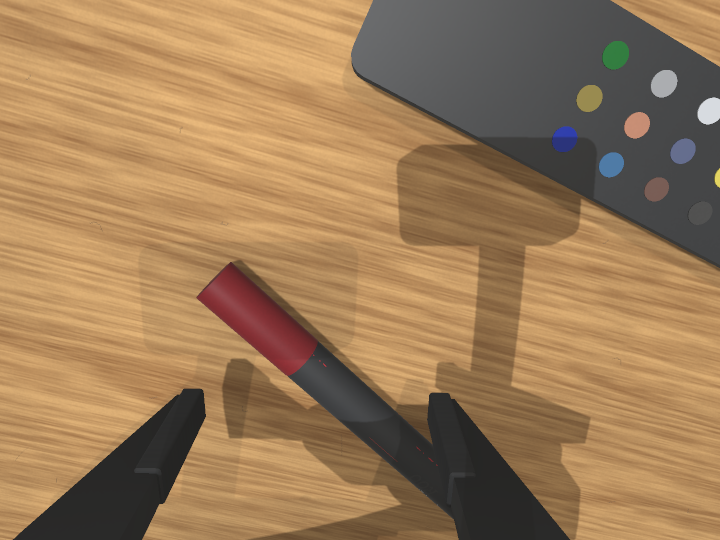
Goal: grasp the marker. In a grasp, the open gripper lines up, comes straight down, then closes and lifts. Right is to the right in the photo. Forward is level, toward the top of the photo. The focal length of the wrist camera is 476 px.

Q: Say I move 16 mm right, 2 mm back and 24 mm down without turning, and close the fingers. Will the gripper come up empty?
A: No

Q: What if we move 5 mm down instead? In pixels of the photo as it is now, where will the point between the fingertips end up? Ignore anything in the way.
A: [318, 395]

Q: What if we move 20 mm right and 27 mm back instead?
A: [381, 473]

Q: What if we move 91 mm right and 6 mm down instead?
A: [600, 392]
